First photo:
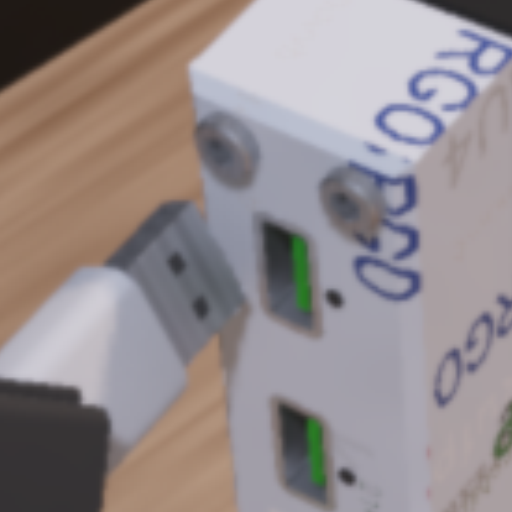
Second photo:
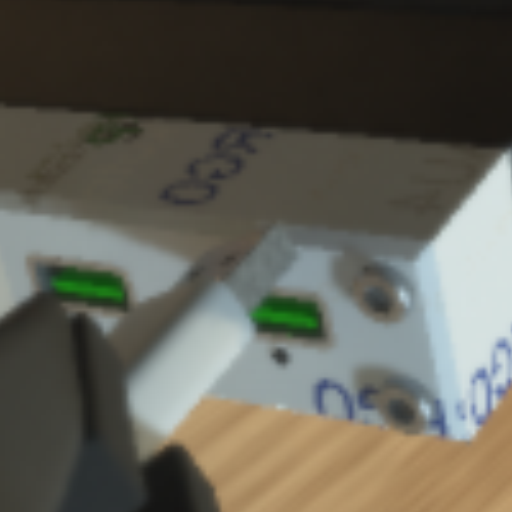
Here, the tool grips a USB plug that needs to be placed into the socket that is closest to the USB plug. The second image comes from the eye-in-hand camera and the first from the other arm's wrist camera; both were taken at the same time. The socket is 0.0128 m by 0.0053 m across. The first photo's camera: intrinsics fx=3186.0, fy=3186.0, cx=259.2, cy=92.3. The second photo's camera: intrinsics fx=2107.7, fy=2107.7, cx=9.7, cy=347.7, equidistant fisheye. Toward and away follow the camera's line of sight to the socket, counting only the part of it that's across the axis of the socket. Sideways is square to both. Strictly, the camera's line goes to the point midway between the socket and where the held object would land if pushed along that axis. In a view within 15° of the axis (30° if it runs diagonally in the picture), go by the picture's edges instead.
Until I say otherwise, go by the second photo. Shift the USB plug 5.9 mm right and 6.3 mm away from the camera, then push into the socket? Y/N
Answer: No. Roll the USB plug 27 degrees clockwise, as seen from its back end. Then make that move, and guide it straight in.
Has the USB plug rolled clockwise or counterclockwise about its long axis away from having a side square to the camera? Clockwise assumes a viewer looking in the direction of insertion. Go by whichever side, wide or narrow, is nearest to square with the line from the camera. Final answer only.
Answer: Clockwise
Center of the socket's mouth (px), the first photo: [288, 275]
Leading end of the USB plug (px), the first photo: [206, 249]
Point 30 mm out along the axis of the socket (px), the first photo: [98, 478]
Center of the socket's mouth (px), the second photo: [272, 314]
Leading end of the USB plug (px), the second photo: [251, 253]
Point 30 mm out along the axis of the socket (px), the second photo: [121, 482]
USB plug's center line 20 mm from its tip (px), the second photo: [152, 366]
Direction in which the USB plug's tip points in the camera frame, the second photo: [0.56, -0.58, 0.59]
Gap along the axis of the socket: 1.4 mm
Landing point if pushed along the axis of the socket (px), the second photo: [258, 246]
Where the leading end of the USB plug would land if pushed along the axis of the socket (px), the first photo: [214, 240]
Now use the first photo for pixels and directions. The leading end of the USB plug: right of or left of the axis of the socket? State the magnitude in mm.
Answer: Left, 7.5 mm
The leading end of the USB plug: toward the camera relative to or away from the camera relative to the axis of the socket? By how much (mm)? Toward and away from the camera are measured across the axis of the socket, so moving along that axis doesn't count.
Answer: Away, 4.4 mm
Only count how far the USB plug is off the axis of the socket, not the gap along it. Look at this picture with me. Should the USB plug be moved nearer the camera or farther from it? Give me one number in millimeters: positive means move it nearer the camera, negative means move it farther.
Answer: +4.4 mm
